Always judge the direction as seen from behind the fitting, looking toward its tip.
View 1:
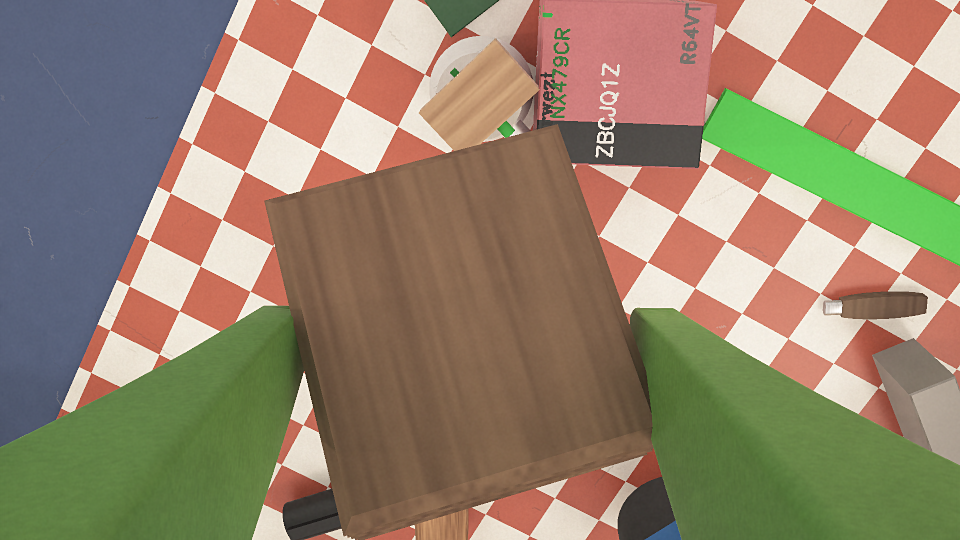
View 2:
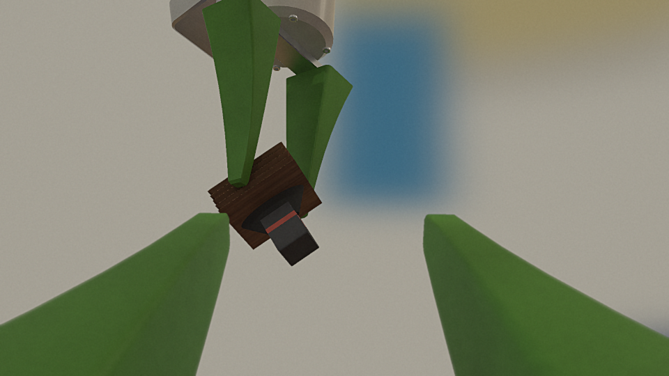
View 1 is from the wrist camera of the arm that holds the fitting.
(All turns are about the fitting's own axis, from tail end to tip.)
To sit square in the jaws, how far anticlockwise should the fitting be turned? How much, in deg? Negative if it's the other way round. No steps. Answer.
-16

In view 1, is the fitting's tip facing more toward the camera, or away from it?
Away
